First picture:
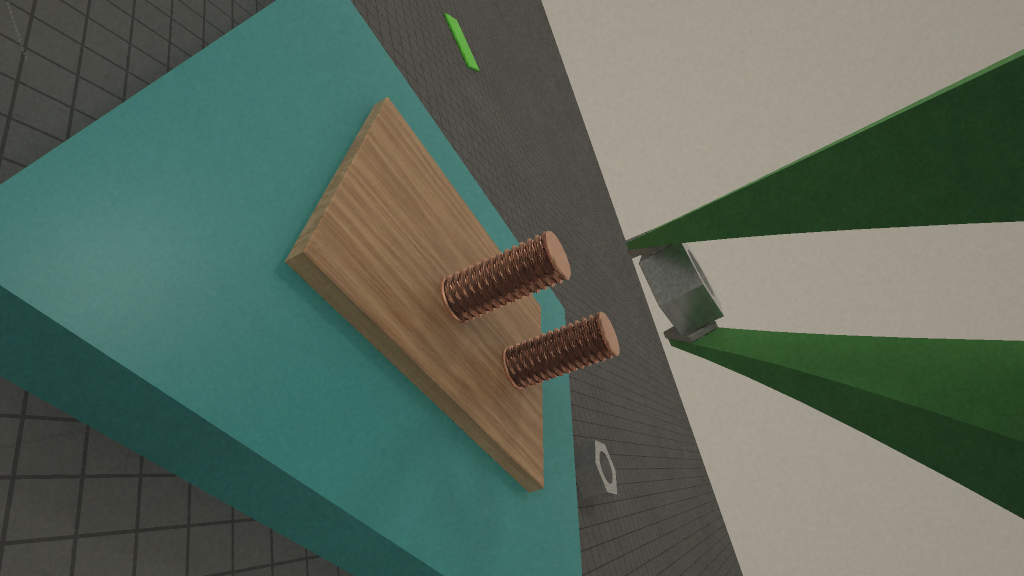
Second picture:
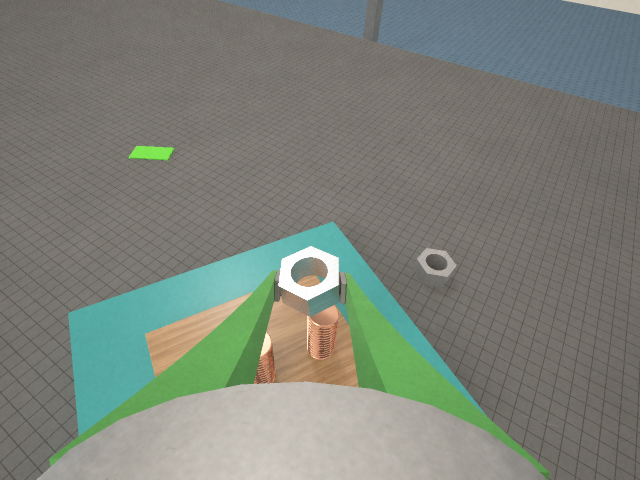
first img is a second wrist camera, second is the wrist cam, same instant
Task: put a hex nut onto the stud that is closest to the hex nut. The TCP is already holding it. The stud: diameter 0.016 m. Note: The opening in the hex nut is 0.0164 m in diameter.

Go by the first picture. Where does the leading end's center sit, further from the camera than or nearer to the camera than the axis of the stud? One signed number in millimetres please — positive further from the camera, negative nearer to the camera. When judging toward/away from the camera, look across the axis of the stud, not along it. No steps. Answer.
-1.5
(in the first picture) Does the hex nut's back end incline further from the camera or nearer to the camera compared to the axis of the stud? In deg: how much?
nearer, 3°
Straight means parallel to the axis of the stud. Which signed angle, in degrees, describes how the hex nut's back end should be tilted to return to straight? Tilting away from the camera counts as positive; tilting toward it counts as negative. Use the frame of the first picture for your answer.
+3°
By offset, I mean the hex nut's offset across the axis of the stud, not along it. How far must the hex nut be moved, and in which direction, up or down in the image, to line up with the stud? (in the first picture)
6.2 mm down
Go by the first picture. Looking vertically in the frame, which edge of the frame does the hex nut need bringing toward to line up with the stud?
The bottom edge
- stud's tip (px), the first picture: (610, 333)
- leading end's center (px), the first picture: (660, 293)
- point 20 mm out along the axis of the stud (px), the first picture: (669, 311)
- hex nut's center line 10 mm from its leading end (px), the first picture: (690, 278)
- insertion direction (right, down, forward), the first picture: [-0.86, 0.37, 0.35]
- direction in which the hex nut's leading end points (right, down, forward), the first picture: [-0.81, 0.46, 0.37]
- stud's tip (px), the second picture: (323, 312)
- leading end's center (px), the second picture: (311, 289)
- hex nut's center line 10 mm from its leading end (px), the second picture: (309, 276)
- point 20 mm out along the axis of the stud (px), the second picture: (325, 289)
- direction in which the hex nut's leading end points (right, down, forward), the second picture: [0.07, 0.67, 0.74]
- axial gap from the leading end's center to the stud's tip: 19.6 mm
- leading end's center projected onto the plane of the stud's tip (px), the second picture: (310, 312)
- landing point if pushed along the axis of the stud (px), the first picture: (602, 315)
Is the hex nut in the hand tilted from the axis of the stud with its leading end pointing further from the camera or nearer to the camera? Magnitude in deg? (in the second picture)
further, 1°
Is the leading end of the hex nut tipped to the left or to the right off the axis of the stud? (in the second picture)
right
